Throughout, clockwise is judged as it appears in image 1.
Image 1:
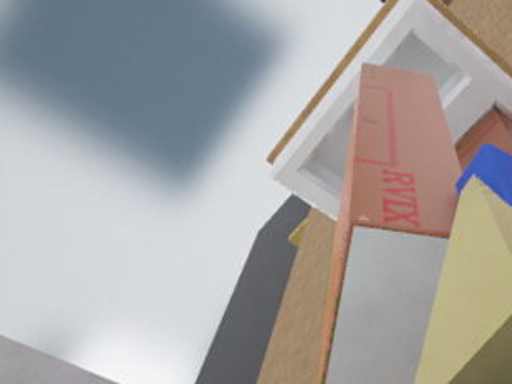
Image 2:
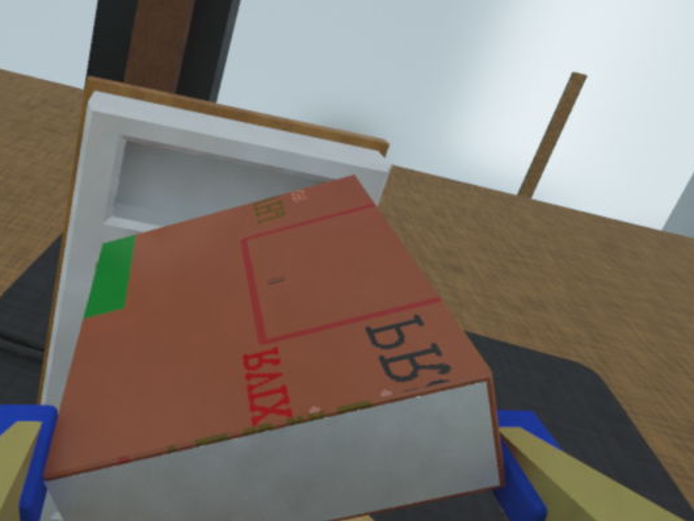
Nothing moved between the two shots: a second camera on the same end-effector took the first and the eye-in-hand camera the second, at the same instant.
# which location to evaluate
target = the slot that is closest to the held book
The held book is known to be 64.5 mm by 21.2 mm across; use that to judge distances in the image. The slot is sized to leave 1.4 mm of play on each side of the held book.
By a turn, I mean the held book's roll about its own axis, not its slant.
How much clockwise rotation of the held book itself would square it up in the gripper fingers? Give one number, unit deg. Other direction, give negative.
17
